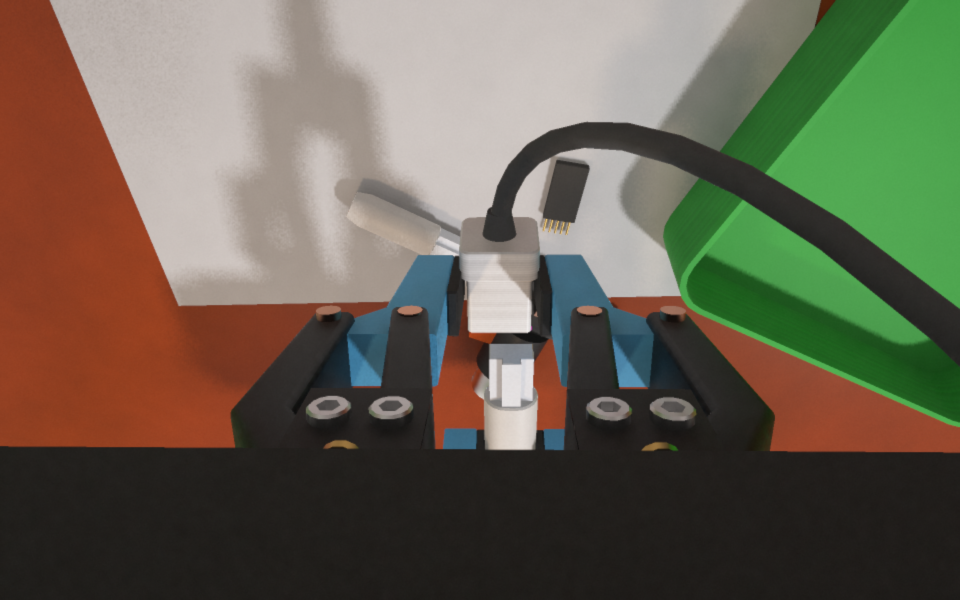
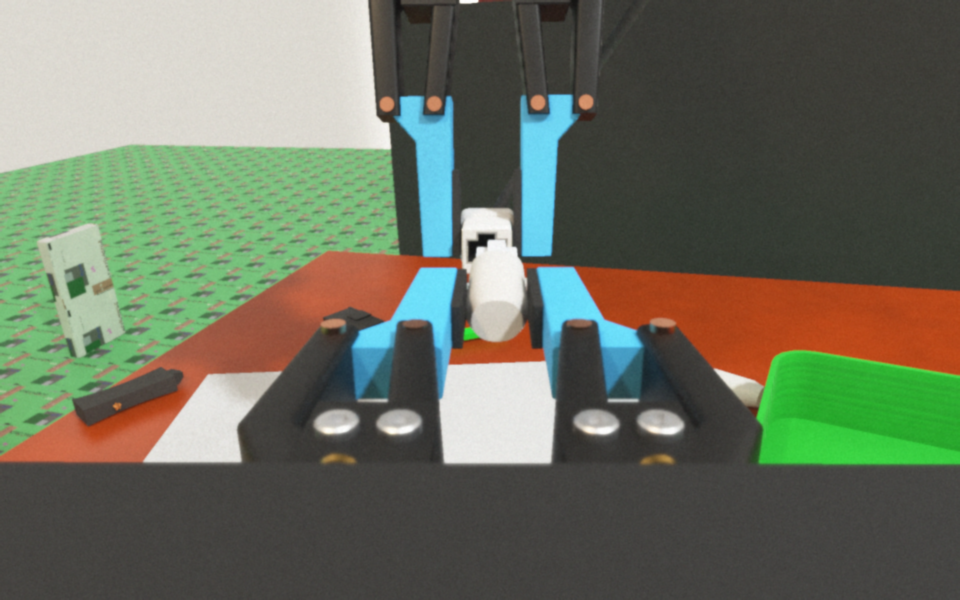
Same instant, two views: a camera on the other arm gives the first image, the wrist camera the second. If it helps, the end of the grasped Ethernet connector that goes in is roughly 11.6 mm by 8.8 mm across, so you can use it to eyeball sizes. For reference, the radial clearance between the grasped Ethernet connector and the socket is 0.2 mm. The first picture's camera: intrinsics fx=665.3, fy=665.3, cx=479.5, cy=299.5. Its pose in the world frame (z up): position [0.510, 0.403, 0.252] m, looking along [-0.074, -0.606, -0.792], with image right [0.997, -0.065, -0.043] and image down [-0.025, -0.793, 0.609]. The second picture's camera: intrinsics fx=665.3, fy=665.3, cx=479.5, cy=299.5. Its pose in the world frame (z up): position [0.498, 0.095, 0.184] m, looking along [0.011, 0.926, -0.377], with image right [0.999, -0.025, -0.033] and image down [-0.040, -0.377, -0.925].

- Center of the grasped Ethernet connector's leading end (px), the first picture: [511, 351]
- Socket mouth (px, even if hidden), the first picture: [499, 316]
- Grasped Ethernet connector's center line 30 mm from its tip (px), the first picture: [510, 431]
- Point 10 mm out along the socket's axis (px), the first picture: [499, 346]
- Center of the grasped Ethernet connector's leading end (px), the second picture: [496, 257]
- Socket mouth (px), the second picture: [486, 251]
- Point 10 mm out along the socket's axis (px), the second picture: [486, 259]
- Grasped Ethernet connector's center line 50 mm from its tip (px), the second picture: [496, 315]
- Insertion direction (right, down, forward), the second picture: [0.02, -0.33, 0.95]
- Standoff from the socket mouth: 11 mm
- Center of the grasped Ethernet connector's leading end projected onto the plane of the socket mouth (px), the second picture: [496, 248]
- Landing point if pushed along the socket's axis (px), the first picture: [511, 317]
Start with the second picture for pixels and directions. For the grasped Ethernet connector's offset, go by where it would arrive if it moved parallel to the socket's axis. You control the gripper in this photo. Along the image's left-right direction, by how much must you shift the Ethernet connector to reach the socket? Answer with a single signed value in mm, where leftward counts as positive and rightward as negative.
+3 mm
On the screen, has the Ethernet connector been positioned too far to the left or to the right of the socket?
It has been positioned too far to the right.
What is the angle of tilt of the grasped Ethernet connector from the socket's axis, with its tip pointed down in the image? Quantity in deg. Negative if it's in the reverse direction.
0
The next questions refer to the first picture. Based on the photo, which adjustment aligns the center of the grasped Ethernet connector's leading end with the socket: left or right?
Left
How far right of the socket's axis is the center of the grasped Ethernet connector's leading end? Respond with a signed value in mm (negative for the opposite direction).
+3
